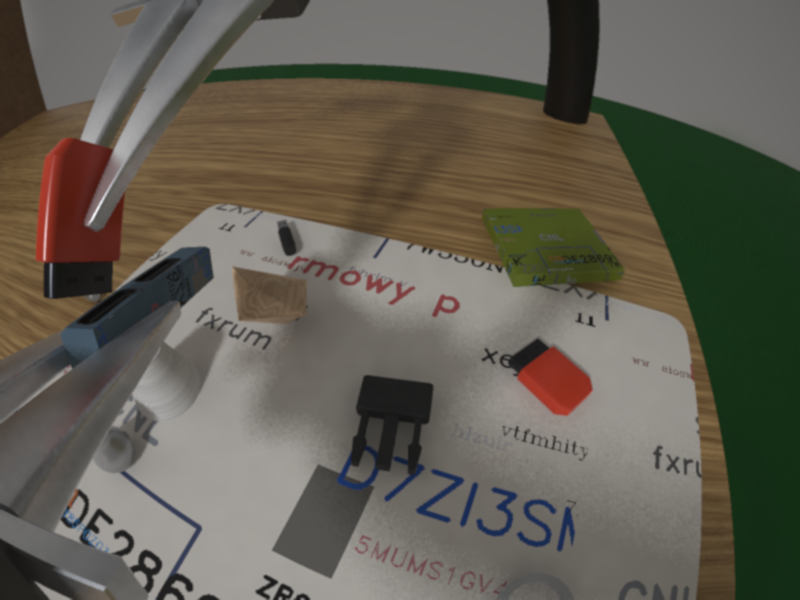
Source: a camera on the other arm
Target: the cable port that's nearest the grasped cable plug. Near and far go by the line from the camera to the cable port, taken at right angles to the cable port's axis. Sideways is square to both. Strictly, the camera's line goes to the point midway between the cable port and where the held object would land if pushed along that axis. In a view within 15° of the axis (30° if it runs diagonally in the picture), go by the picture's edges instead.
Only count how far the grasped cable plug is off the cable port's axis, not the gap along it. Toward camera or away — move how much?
1.9 mm away from the camera.
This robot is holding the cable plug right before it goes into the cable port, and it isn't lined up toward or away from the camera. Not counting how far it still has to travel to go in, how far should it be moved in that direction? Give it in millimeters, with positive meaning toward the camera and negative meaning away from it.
-1.9 mm
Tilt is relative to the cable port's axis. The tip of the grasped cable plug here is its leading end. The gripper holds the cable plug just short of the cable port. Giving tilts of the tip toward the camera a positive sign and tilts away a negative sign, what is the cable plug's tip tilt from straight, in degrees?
+9°
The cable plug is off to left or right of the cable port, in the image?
Left
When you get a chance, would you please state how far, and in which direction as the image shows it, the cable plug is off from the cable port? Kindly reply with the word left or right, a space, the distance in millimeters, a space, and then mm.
left 8.7 mm
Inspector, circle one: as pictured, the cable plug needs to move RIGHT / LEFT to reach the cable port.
Right
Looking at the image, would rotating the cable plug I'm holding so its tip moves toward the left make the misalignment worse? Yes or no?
Yes
